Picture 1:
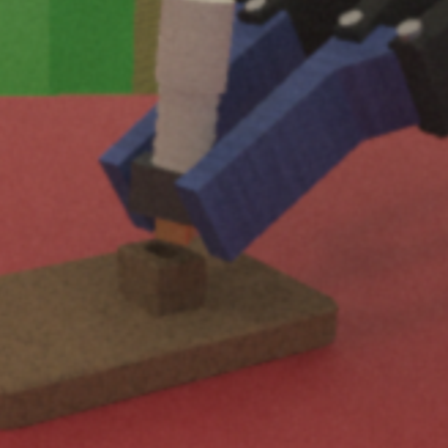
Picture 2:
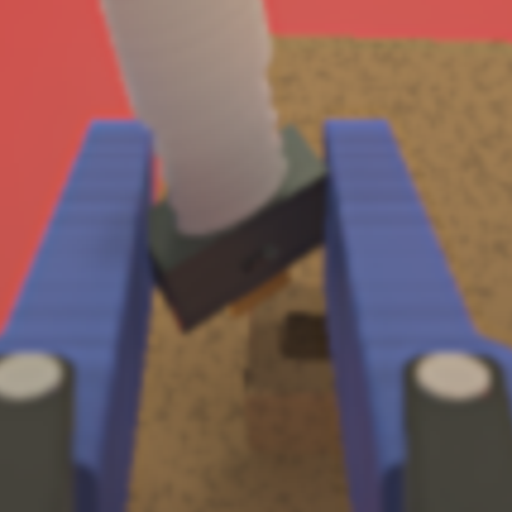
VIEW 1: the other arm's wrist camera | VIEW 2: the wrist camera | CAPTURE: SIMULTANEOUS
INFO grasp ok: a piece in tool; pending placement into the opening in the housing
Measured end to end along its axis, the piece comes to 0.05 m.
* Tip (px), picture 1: (174, 238)
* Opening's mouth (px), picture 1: (161, 250)
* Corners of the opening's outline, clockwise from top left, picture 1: (140, 246), (161, 242), (183, 254), (162, 259)
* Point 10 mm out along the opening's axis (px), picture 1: (163, 204)
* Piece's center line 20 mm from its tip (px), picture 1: (183, 144)
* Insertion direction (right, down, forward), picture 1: [-0.02, 0.94, 0.35]
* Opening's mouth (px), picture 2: (320, 336)
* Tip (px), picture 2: (254, 287)
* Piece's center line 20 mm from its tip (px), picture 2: (223, 163)
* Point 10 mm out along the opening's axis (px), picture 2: (318, 279)
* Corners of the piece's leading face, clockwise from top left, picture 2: (214, 291), (273, 253), (293, 283), (233, 322)
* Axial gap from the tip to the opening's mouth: 5 mm
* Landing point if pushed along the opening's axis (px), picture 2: (256, 316)
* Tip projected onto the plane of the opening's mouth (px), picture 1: (173, 262)

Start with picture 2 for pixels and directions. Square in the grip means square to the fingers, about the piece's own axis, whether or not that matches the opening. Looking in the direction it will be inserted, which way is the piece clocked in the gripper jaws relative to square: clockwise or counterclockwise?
Counterclockwise

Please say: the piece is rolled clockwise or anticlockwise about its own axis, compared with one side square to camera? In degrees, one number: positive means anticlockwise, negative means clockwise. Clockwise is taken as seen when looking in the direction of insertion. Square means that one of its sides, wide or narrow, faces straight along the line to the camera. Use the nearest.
16.9

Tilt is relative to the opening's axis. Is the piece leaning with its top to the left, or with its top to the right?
Top to the left

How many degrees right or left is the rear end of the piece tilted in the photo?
5.9° left.

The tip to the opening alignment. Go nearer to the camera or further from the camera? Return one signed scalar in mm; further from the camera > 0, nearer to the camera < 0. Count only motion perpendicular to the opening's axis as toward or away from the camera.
-2

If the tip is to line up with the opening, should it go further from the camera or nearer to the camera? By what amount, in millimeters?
2 mm nearer

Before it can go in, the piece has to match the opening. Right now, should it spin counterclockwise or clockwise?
clockwise

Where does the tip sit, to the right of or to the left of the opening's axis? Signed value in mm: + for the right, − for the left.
-7

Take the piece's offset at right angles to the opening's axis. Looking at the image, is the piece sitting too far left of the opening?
Yes

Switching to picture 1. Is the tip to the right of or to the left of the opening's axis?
Right

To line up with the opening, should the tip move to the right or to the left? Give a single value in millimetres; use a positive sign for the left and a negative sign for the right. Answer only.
2
